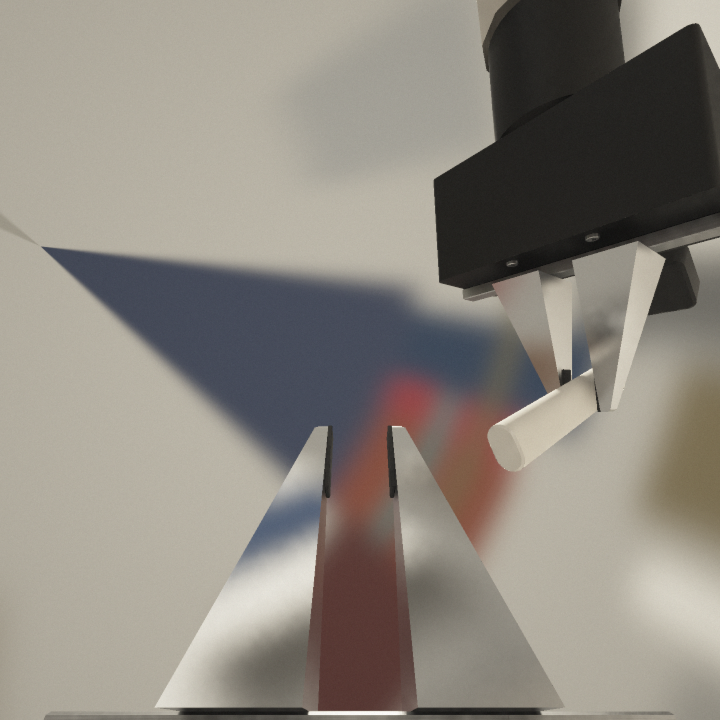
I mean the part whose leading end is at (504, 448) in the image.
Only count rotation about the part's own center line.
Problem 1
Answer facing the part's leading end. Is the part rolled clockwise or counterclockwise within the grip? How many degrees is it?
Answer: Counterclockwise, 13°
